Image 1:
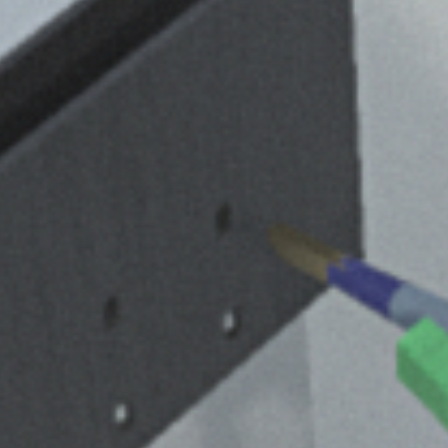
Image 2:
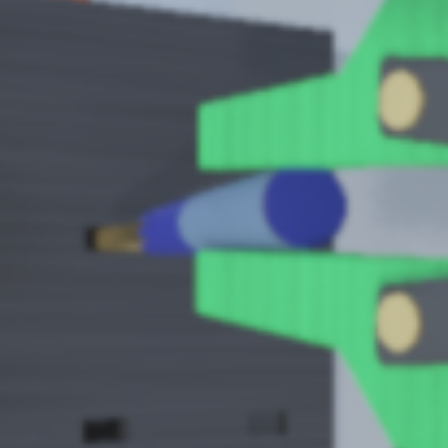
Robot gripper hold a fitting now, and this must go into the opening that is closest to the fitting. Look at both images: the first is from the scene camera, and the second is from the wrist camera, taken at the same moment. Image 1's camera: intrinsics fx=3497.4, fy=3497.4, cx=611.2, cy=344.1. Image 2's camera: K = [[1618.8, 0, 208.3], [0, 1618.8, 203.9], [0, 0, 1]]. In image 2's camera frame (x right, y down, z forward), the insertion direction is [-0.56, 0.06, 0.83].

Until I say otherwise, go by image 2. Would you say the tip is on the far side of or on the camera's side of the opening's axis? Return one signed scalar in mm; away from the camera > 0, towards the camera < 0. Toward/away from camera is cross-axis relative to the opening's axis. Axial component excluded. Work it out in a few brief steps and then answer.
Image 2: tip at (111, 241), opening at (107, 239)
Image 1: tip at (270, 233), opening at (223, 219)
Let g be the gap along the axis, d the offset away from image 2's camera, and s the offset downward in image 2
s ≈ 0.3 mm
In image 2 it looks 0.5 mm out along the axis: 0.51 g + 0.86 d = 0.5
In image 1 it looks 6.9 mm out along the axis: 0.88 g + 0.44 d - 0.2 s = 6.9
Solving: g = 10.8 mm, d = -5.8 mm
Answer: -5.8

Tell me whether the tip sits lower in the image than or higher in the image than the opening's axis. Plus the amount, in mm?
lower, 0.3 mm

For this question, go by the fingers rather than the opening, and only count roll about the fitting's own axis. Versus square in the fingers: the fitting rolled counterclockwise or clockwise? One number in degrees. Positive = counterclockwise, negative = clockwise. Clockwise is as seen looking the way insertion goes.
1

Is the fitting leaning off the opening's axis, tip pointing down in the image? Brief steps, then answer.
Tip at (111, 241)
30 mm back along its center line: (229, 219)
If it were straight, that would be at (260, 230)
The difference has a component of 12.8 px up in the image
At about 9.88 px/mm, that's 12.8 / 9.88 = 1.3 mm
Its back end leans asin(1.3 / 30) = 2° that way, so its tip points down in the image
Answer: yes

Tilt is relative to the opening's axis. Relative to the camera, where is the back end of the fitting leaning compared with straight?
Toward the camera

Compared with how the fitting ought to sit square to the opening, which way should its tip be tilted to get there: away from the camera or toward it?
Toward it
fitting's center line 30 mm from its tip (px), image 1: (427, 316)
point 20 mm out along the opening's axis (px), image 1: (322, 286)
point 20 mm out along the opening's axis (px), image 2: (195, 232)
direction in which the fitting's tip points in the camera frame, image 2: [-0.45, 0.09, 0.89]
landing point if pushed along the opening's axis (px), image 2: (66, 245)
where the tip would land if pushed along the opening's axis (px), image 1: (216, 197)

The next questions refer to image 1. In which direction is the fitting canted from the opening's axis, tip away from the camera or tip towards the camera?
away

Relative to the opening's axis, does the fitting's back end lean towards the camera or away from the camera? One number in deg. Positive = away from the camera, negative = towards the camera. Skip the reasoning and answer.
-5
